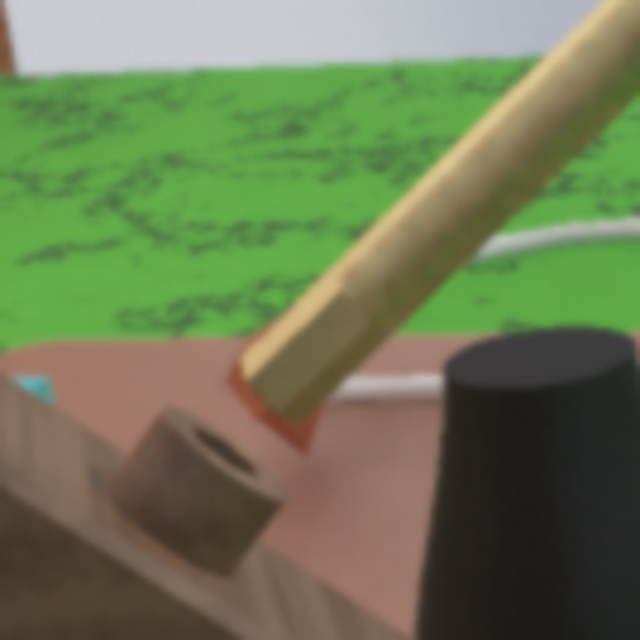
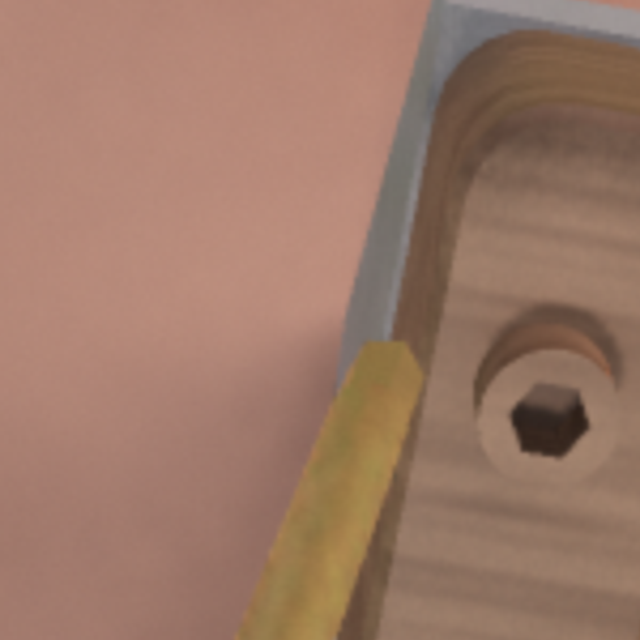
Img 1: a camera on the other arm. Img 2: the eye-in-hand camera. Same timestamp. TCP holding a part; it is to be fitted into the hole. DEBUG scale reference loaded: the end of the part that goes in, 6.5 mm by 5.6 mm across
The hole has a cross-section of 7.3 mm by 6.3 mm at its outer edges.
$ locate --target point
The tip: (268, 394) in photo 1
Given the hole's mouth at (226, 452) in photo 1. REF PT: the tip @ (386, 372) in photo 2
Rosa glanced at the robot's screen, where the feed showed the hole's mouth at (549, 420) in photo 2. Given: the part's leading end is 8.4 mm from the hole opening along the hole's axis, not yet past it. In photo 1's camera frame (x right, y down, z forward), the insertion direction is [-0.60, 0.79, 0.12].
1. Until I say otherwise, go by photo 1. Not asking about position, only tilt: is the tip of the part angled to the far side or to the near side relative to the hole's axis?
Far side
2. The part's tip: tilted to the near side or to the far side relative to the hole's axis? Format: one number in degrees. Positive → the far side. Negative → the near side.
+7
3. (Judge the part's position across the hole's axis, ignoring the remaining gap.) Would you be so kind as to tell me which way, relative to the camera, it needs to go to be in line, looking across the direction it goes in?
Away from the camera
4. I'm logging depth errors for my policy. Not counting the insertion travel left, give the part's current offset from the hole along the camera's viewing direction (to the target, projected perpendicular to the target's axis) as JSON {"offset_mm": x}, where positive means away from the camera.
{"offset_mm": -16.1}
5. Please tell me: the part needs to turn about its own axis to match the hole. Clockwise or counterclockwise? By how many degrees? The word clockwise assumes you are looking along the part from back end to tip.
10° clockwise
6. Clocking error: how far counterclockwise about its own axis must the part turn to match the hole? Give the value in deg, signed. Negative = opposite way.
-10
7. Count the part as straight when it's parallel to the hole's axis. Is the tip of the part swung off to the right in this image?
No.
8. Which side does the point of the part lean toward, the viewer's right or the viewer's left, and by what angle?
The viewer's left, 9°
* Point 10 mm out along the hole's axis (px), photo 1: (299, 352)
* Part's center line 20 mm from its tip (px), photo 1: (463, 202)
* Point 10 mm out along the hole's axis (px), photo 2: (559, 458)
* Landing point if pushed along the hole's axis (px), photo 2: (383, 342)
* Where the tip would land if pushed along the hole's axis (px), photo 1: (200, 486)
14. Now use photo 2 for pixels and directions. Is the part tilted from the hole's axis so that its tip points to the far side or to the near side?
Near side
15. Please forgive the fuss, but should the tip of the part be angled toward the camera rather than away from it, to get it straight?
No
